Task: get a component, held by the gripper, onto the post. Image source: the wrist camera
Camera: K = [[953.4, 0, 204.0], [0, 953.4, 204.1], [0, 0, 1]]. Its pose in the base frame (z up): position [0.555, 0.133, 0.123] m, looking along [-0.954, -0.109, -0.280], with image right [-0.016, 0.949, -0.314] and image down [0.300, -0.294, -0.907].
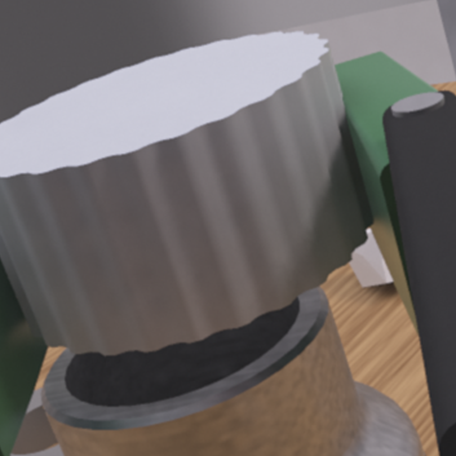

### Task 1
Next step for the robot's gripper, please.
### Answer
Tilt the component's tail end 3° away from the viewer, pivoting on its lower end. Move the component 0.5 cm to the left and 0.1 cm away from the viewer. Then guide it straight on.
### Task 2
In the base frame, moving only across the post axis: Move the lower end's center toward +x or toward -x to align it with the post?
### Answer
-x
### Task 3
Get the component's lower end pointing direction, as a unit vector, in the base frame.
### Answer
[-0.05, -0.02, -1.00]
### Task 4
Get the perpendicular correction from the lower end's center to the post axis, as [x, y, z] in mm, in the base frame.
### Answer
[-0.7, -5.2, 0.0]
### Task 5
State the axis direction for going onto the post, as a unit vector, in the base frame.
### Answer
[0.00, 0.00, -1.00]
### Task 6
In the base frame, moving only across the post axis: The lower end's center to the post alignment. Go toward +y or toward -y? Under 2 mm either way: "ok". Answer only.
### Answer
-y
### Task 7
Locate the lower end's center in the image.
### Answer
[197, 255]
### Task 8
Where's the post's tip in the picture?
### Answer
[181, 336]
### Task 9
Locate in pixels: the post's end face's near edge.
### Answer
[200, 400]
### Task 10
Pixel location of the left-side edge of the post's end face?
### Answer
[44, 386]
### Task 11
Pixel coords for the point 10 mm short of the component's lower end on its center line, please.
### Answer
[171, 178]
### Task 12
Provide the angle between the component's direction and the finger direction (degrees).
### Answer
90
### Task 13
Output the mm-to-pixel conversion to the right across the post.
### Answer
8.3
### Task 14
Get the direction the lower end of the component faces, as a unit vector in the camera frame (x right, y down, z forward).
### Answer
[0.30, 0.90, 0.33]
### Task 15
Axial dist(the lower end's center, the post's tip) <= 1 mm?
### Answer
no
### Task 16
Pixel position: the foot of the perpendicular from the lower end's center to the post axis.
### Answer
[155, 266]
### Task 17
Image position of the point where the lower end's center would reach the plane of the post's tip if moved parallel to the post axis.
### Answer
[222, 326]
